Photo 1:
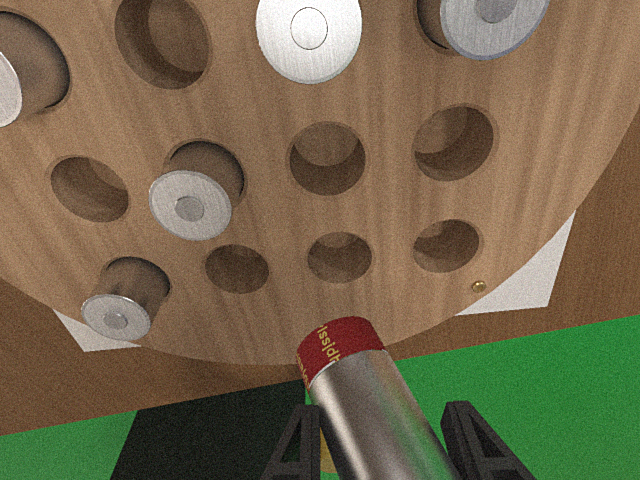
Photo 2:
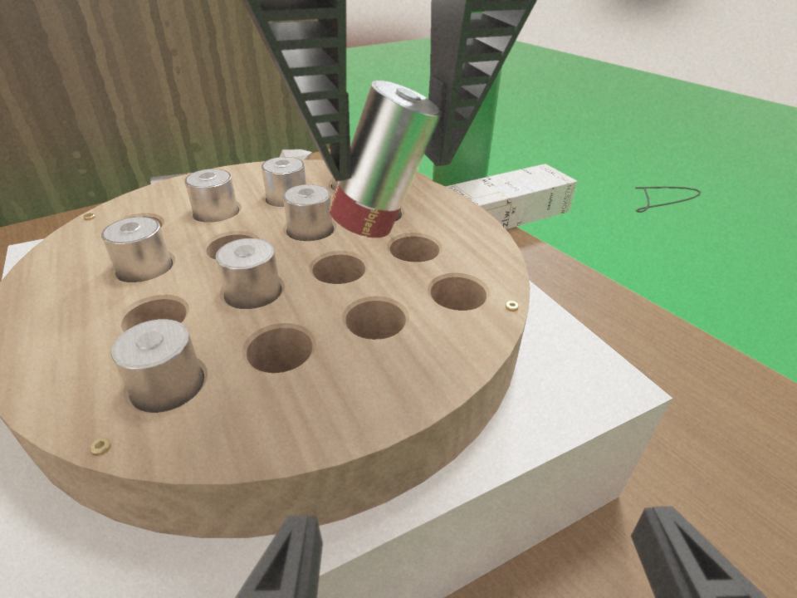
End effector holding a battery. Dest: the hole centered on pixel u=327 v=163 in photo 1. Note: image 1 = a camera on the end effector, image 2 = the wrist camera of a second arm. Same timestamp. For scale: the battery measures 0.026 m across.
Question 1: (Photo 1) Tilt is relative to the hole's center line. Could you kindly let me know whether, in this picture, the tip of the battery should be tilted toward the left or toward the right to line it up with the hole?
The tip should be tilted toward the right.

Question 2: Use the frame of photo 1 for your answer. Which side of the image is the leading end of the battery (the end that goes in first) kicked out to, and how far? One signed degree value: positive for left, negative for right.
19.4°

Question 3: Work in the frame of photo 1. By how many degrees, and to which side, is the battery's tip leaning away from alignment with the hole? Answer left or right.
19.4 degrees, left

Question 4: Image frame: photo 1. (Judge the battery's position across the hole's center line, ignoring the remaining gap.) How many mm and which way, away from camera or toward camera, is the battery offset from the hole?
39.2 mm away from the camera.

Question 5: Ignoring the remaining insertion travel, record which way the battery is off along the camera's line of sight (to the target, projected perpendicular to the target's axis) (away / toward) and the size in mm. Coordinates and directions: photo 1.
Away, 39.2 mm

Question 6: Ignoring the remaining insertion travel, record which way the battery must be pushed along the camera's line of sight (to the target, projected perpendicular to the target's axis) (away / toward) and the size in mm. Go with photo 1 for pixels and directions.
Toward, 39.2 mm

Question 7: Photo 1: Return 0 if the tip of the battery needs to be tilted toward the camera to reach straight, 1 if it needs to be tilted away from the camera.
1

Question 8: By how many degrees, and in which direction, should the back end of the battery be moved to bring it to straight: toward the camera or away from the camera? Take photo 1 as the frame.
7.1°, toward the camera
